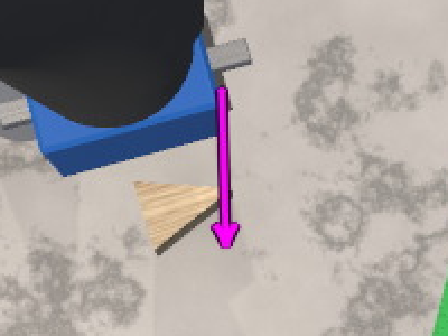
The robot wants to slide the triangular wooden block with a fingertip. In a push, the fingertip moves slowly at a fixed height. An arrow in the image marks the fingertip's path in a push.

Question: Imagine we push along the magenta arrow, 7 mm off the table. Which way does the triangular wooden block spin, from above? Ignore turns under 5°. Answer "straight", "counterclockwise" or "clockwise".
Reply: clockwise
